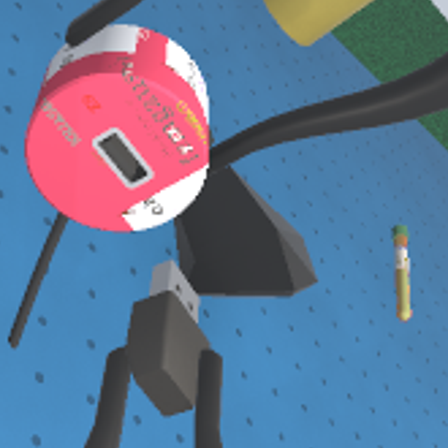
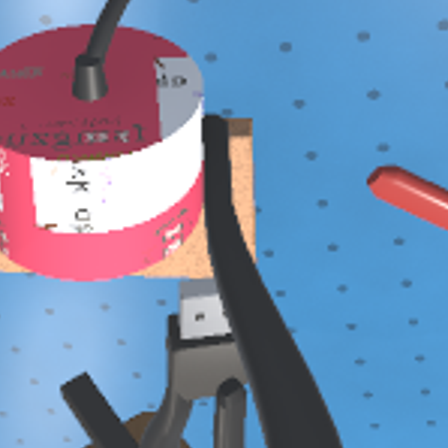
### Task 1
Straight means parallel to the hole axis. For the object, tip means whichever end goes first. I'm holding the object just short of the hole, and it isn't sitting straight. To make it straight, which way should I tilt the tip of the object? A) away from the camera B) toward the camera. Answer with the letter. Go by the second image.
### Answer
A
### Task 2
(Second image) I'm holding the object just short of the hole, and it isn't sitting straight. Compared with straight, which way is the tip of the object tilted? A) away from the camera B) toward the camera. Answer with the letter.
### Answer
B
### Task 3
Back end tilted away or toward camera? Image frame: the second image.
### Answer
away
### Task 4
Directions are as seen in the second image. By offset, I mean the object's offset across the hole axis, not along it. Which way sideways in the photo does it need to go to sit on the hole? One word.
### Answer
left
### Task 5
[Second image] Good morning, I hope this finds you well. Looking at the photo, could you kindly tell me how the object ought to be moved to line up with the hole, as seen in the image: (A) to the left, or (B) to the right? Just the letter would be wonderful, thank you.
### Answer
A
